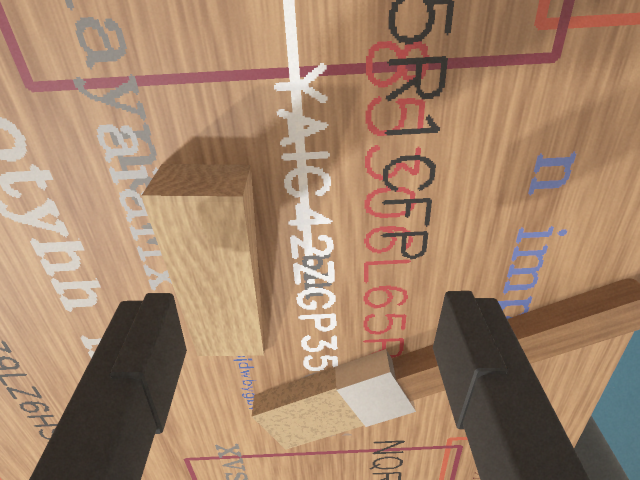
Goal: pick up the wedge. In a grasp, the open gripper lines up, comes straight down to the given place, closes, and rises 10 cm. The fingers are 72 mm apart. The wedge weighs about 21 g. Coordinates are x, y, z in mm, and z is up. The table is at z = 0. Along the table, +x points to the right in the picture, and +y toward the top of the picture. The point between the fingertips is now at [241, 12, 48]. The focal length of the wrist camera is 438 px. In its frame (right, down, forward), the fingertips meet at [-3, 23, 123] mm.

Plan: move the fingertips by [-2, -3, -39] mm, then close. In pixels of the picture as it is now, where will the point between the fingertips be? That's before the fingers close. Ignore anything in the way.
[303, 248]

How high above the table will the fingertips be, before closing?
10 mm

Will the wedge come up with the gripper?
No.
